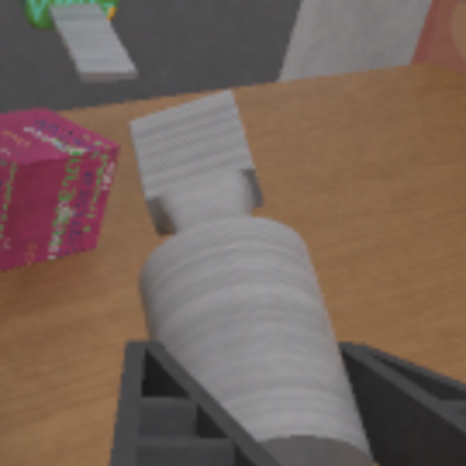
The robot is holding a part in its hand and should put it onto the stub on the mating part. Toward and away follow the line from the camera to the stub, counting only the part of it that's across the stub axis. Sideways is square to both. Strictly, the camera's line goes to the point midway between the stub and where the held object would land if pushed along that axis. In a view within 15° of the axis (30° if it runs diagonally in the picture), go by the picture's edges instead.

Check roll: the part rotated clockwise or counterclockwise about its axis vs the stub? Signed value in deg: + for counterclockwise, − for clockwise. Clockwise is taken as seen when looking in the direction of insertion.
25
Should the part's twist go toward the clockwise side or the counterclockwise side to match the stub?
clockwise
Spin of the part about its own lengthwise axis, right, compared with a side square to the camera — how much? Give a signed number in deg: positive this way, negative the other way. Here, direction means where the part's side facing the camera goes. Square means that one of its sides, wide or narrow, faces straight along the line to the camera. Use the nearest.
-4
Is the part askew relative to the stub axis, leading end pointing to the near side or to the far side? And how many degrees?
6 deg to the near side
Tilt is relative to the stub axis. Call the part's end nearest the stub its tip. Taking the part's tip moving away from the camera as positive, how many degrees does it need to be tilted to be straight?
6°
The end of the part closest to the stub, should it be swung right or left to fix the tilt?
It should be swung left.
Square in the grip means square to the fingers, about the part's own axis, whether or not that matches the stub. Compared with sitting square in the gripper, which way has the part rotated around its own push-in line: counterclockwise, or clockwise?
It has rotated counterclockwise, by 25 degrees.
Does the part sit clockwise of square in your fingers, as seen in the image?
No
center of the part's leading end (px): [185, 123]
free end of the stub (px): [109, 76]
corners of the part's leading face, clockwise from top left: [127, 120], [230, 87], [242, 125], [141, 157]
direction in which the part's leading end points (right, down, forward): [-0.01, -0.73, 0.68]
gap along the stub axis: 1.41 cm
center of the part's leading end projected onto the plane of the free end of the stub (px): [153, 69]
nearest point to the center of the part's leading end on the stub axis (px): [138, 130]
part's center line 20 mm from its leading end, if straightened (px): [236, 210]
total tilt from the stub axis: 12 deg
